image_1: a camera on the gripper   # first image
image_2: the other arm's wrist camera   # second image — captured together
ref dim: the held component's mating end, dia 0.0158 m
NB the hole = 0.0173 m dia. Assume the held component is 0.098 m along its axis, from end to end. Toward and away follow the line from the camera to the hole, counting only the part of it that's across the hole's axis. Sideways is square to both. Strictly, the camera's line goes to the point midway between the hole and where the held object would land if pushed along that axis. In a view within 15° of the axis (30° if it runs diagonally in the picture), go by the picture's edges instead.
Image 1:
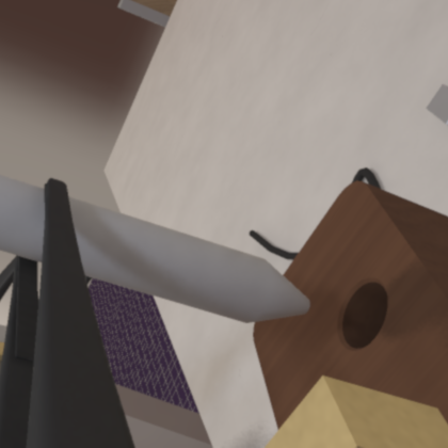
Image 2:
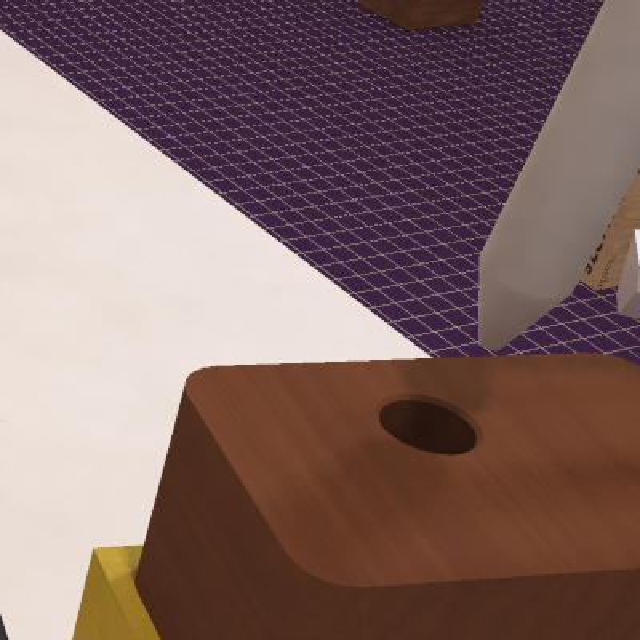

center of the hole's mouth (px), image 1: (361, 313)
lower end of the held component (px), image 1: (304, 306)
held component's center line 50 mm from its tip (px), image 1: (114, 247)
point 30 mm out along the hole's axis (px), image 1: (253, 272)
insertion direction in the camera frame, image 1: [0.93, 0.35, 0.11]
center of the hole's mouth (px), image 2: (428, 423)
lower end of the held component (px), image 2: (489, 344)
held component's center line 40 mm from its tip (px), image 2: (598, 131)
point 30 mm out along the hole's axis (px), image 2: (484, 277)
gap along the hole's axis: 17.0 mm
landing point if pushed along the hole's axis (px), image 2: (457, 424)
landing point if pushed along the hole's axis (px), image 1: (366, 329)
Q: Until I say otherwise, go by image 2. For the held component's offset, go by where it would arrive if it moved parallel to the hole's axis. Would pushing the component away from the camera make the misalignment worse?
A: Yes
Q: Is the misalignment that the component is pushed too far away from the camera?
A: Yes
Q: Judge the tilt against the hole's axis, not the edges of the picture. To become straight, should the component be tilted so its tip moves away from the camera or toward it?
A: It should be tilted so its tip moves away from the camera.
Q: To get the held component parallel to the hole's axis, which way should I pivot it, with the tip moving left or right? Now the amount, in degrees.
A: right, 5°
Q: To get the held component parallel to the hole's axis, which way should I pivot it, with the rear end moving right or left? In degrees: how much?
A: left, 5°
